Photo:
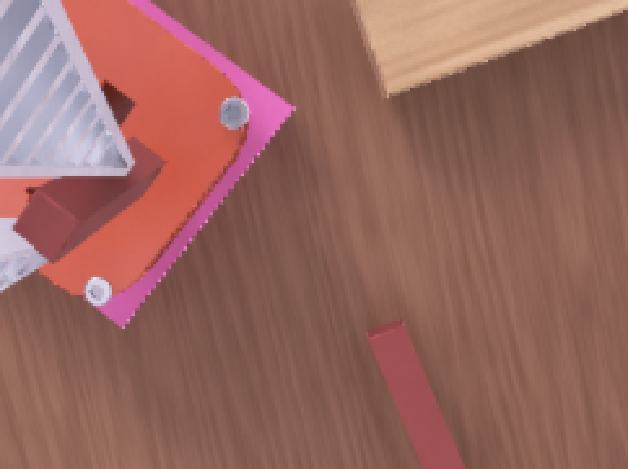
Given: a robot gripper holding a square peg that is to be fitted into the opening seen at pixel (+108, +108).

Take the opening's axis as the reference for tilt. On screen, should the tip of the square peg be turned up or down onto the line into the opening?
down
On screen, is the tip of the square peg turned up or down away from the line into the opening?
up
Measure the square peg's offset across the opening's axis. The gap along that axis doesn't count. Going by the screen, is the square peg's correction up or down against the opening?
The correction is up on the screen.
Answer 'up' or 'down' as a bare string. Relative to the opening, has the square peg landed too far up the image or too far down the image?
down
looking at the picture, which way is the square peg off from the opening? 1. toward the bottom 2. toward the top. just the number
1
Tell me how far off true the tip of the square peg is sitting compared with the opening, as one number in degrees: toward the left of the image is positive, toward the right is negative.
-6°
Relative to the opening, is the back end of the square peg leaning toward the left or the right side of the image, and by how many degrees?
Toward the left side, 6 degrees
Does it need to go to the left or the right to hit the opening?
left
